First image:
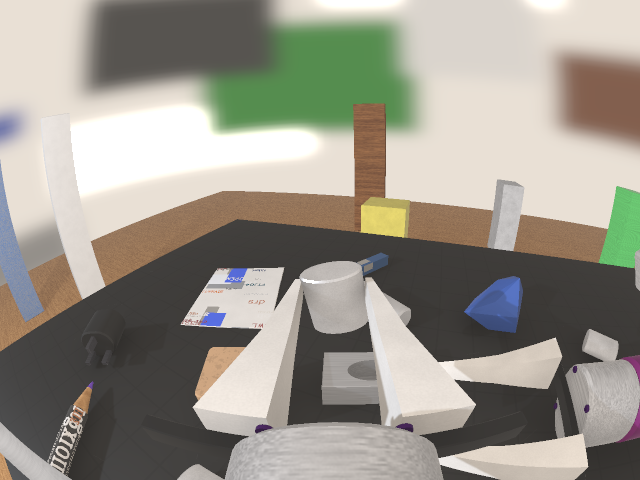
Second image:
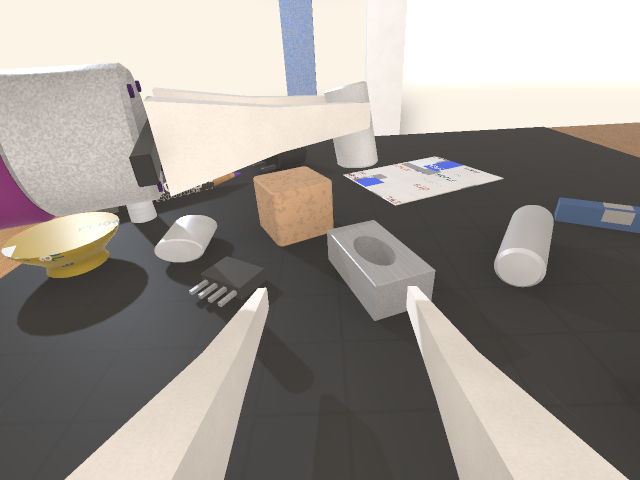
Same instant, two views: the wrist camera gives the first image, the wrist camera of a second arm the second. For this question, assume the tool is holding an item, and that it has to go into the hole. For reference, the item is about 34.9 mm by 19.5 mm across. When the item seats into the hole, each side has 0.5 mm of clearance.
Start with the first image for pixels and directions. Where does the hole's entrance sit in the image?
(371, 369)
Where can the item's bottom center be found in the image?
(341, 323)
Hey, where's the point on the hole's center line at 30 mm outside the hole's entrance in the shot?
(375, 340)
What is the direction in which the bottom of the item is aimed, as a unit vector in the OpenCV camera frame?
[0.19, 0.87, 0.45]
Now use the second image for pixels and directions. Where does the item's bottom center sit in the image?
(357, 163)
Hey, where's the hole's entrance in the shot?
(373, 249)
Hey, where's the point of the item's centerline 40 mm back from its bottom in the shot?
(344, 89)
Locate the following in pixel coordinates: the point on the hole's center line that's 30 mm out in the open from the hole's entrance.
(375, 202)
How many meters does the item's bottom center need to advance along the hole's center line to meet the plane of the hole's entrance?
0.0458 m
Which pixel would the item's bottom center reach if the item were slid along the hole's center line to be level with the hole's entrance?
(357, 233)
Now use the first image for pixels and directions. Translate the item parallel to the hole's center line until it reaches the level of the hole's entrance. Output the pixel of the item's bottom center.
(340, 370)
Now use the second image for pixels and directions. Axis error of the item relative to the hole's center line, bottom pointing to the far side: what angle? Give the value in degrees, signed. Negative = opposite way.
-5.0
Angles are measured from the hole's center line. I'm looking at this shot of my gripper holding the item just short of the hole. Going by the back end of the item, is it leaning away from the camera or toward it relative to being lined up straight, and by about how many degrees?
Away from the camera, 5.0°
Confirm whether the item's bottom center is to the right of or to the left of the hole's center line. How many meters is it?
left, 0.0102 m
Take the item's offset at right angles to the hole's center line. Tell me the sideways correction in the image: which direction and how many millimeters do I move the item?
Right, 10.2 mm
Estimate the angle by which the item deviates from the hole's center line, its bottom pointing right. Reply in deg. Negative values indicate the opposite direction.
9.7
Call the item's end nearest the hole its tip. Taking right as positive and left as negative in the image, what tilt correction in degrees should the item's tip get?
-9.7°
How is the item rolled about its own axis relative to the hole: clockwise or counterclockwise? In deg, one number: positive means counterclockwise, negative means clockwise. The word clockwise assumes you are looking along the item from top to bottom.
1.4
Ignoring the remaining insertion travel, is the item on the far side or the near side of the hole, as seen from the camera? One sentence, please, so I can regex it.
It is on the far side.
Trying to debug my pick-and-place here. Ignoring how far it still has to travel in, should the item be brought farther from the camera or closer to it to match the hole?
Closer
